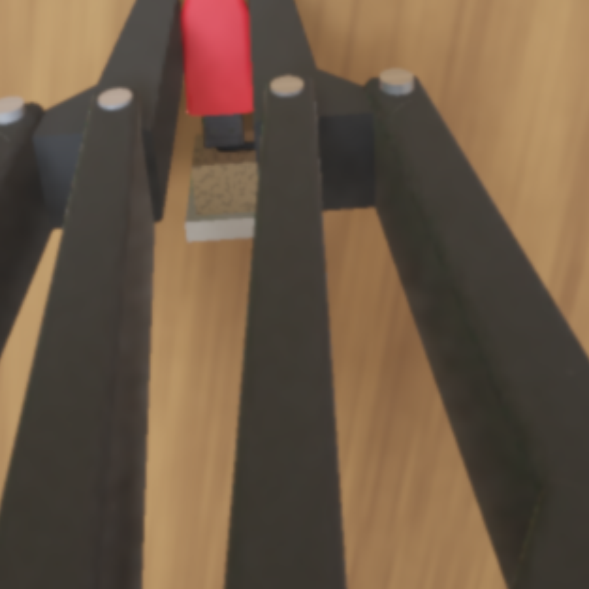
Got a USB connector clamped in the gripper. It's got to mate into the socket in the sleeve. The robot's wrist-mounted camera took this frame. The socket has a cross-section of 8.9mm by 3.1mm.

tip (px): x=224, y=145
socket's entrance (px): x=240, y=146
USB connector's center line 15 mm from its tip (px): x=219, y=71
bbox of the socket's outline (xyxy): [218, 141, 263, 151]
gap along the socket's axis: 0.4 mm
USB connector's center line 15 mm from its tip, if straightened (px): x=217, y=75
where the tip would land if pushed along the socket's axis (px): x=224, y=147

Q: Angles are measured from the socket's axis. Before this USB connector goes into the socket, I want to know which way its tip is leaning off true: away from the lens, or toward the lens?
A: Toward the lens

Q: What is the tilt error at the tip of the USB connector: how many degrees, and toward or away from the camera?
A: 12° toward the camera

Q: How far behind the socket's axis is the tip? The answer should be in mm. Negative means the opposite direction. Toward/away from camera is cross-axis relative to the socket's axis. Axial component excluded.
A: 0.3
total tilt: 12 deg
